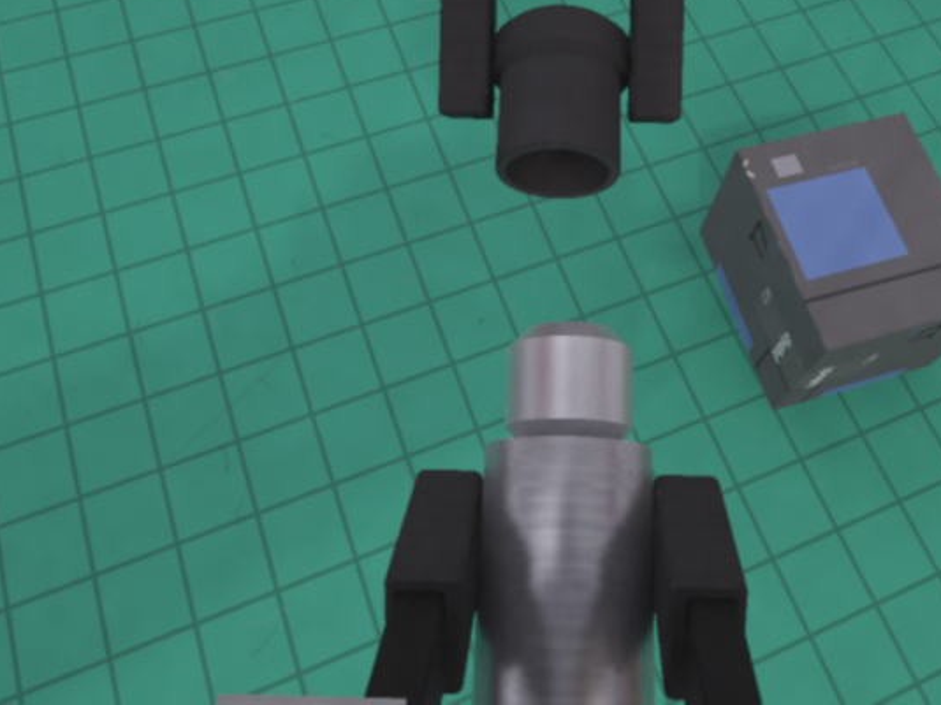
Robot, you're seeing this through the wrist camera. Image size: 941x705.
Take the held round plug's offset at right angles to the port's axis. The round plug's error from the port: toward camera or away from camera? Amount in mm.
Toward camera, 15.1 mm.
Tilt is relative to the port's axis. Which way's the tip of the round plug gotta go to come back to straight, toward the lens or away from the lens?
Away
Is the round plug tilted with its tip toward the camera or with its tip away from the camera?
It's tilted 3° with its tip toward the camera.
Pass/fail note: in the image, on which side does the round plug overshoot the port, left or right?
Right
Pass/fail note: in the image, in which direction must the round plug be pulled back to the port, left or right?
Left
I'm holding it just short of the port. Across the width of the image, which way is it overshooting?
To the right.
